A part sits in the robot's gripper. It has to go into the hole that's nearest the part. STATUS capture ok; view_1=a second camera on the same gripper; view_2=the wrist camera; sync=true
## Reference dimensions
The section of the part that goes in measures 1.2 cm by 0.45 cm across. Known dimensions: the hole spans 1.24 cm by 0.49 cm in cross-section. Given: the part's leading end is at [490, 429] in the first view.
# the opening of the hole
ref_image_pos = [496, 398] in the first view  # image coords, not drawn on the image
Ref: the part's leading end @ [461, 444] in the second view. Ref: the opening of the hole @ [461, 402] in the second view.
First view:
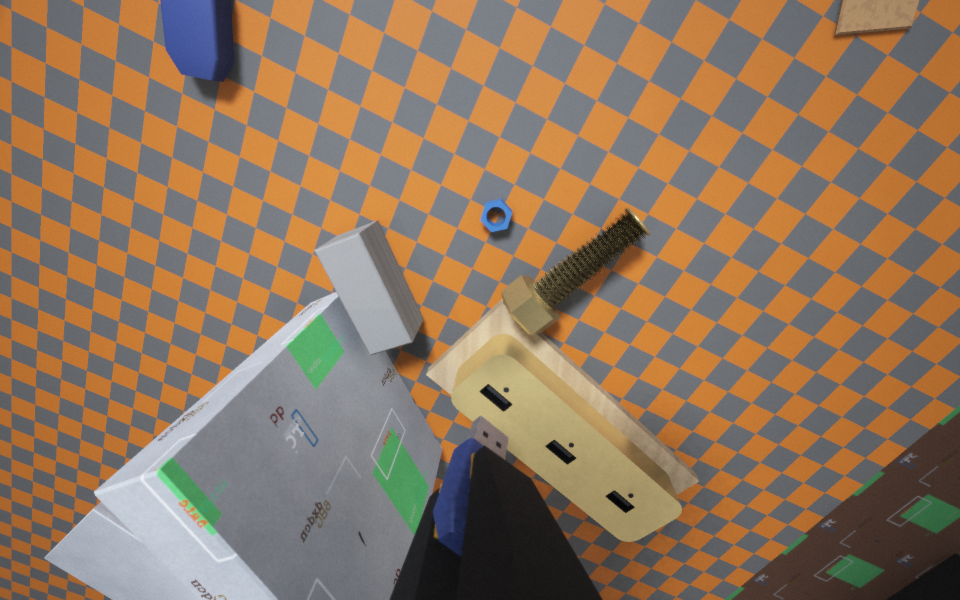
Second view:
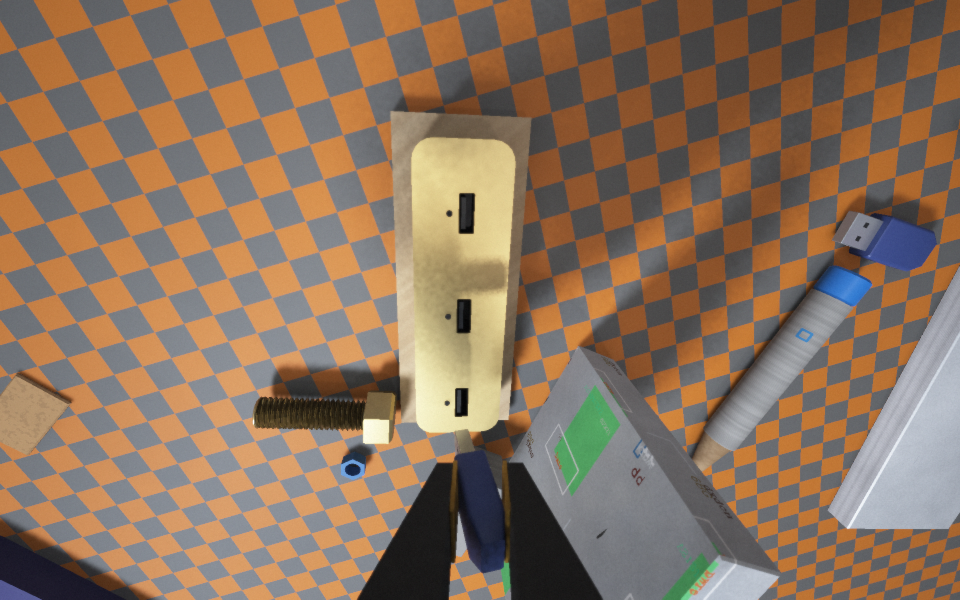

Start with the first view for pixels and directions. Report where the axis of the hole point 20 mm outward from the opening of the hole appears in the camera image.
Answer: [493, 436]

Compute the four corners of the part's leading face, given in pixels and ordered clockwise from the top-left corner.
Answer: [472, 421], [481, 414], [509, 437], [500, 444]

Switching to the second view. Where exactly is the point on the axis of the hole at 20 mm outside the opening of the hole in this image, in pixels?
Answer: [465, 439]

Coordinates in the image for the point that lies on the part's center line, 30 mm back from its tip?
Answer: [484, 525]

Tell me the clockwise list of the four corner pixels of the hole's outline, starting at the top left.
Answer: [455, 388], [468, 387], [467, 416], [454, 416]

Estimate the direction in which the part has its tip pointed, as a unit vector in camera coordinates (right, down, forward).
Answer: [-0.23, -0.39, 0.89]

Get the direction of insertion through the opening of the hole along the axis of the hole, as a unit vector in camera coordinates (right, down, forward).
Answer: [-0.10, -0.36, 0.93]

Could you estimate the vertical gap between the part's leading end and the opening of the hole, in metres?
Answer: 0.0196 m

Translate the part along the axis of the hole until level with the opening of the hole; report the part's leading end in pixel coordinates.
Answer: [458, 407]

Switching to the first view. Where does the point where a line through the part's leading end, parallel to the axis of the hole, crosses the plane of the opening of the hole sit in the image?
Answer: [493, 392]

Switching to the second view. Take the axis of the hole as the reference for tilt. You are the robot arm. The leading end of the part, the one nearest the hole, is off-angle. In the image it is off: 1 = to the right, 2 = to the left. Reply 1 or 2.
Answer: 2

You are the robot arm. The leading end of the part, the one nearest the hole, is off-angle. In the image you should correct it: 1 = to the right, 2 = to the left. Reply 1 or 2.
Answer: 1

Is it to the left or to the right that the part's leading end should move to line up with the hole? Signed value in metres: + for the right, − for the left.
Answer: 0.0012

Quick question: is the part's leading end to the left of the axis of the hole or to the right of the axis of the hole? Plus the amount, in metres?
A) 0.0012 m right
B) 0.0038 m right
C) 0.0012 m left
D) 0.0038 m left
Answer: C

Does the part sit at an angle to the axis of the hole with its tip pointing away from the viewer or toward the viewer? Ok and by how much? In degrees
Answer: Toward, 3°

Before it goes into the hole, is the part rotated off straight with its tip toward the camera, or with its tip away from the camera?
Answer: It's rotated with its tip toward the camera.

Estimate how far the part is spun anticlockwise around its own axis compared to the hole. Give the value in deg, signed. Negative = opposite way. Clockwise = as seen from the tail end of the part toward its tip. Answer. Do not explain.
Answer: 2

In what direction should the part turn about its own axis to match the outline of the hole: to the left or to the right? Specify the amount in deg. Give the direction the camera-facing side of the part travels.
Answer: Right, 2°

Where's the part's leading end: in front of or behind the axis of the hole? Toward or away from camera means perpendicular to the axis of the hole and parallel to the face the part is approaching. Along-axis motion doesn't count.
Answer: Behind

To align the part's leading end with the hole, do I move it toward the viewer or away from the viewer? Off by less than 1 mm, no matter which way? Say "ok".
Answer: Toward
